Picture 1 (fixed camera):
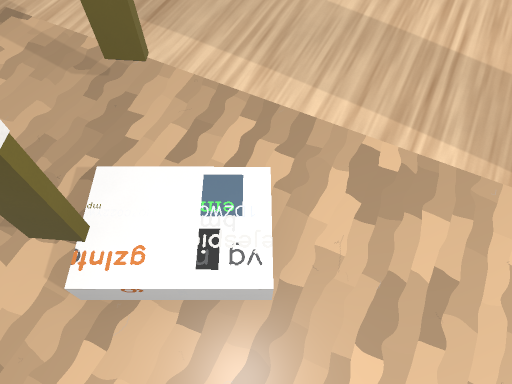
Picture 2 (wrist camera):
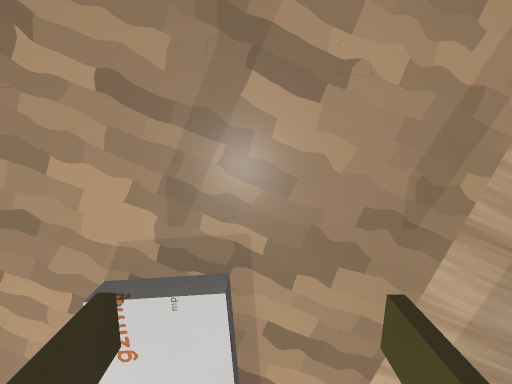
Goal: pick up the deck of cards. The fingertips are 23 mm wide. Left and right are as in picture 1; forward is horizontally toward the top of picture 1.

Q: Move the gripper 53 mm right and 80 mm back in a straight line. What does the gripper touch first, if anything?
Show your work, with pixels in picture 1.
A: Path of the gripper's tip: [99, 132] to [198, 302]
Height above the table: 30 mm to 30 mm
Nothing is in the way.
Answer: Nothing
